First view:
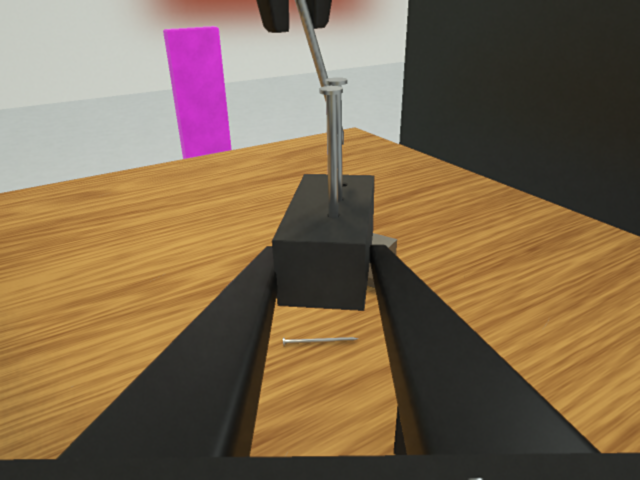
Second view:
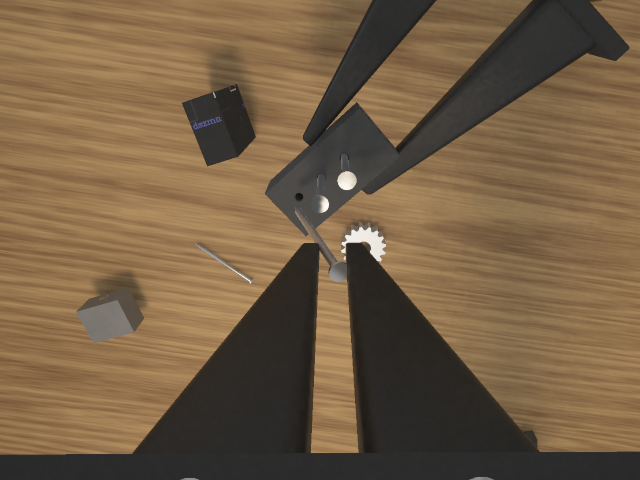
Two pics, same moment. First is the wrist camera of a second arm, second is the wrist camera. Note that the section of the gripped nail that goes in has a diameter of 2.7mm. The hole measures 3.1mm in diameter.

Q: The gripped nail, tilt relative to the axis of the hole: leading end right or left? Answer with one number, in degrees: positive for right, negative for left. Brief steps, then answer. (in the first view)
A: Leading end at (343, 144)
30 mm back along its center line: (314, 47)
If it were straight, that would be at (342, 39)
The difference has a component of 27.6 px left
At about 3.61 px/mm, that's 27.6 / 3.61 = 7.6 mm
Its rear end leans asin(7.6 / 30) = 15° that way, so its leading end points right
=> 15
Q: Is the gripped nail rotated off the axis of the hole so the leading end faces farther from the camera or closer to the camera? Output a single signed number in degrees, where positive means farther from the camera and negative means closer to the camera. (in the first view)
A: 9
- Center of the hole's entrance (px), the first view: (342, 184)
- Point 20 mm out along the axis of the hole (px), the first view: (341, 122)
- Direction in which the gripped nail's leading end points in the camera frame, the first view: [0.28, 0.76, 0.59]
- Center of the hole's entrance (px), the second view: (299, 197)
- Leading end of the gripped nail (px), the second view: (295, 207)
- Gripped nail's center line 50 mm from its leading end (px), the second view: (336, 268)
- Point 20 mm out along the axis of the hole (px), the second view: (295, 213)
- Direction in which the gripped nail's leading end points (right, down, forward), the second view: [-0.28, -0.43, 0.86]
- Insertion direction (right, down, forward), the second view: [0.01, -0.39, 0.92]
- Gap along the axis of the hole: 13.0 mm
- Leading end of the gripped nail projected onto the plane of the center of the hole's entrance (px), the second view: (297, 196)
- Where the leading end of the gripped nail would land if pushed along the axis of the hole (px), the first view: (343, 184)
